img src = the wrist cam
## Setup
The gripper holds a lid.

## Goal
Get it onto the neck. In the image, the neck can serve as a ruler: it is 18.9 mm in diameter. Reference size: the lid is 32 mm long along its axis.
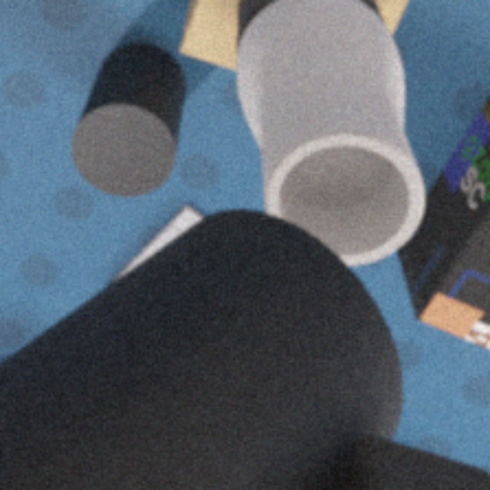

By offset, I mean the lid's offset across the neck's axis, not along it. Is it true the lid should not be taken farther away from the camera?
No
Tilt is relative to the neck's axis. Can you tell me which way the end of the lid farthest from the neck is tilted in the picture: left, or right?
Left
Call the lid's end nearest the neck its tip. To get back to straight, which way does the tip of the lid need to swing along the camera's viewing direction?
Toward the camera
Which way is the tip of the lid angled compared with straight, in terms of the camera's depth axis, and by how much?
Away from the camera, 12°
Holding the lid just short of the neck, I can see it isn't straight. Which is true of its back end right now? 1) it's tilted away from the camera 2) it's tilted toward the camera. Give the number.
2
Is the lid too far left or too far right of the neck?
left
